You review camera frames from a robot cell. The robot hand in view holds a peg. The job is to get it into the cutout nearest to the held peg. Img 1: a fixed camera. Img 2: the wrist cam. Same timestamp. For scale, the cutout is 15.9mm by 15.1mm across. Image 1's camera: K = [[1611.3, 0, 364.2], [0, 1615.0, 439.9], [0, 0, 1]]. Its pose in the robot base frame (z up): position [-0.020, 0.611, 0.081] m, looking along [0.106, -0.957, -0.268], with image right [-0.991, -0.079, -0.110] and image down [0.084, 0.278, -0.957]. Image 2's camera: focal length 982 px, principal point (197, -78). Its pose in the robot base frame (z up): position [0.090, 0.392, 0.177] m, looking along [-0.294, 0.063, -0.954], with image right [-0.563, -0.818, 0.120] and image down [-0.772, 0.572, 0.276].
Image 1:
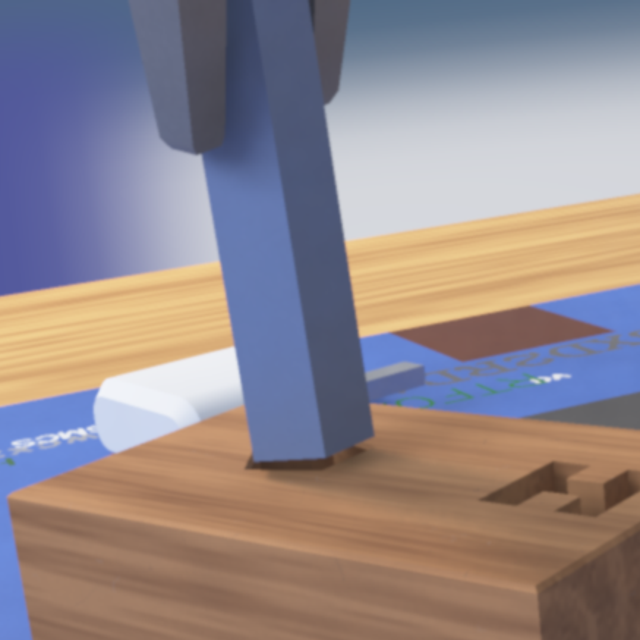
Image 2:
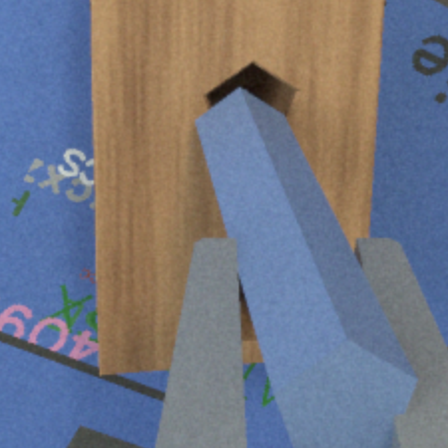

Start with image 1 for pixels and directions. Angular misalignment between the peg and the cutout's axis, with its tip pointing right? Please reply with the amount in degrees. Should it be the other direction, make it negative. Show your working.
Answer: Tip at (310, 444)
50 mm back along its center line: (244, 38)
If it were straight, that would be at (259, 36)
The difference has a component of 15.6 px left
At about 8.49 px/mm, that's 15.6 / 8.49 = 1.8 mm
Its rear end leans asin(1.8 / 50) = 2° that way, so its tip points right
Final answer: 2

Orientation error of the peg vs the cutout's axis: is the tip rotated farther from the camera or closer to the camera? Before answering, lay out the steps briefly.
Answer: If it were straight, the peg would be seen about 75° from end-on
It's seen about 77° from end-on
Its rear end leans 77 - 75 = 2° farther from the camera, so its tip points closer to the camera
Final answer: Closer

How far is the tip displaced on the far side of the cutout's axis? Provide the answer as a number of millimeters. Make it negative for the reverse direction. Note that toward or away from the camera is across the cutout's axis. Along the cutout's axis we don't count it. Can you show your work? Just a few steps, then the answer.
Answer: Image 1: tip at (310, 444), cutout at (305, 452)
Image 2: tip at (239, 131), cutout at (251, 108)
Let g be the gap along the axis, d the offset away from image 1's camera, and s the offset to the right in image 1
s ≈ 0.7 mm
In image 1 it looks 0.9 mm out along the axis: 0.96 g + 0.27 d = 0.9
In image 2 it looks -3.4 mm across the axis (right is positive): 0.92 d + 0.4 s = -3.4
Solving: g = 2.1 mm, d = -4.0 mm
Final answer: -4.0
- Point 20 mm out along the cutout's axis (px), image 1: (286, 299)
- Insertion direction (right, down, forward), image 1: [0.11, 0.96, 0.27]
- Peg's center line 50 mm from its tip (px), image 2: (306, 305)
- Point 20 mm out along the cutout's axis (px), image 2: (274, 167)
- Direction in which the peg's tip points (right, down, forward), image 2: [-0.12, -0.22, 0.97]
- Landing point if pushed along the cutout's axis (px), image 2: (237, 125)
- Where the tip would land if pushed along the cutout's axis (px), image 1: (312, 460)

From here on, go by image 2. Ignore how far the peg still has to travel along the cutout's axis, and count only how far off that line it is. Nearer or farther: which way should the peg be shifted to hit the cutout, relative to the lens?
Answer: Nearer

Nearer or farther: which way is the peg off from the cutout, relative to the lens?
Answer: Farther
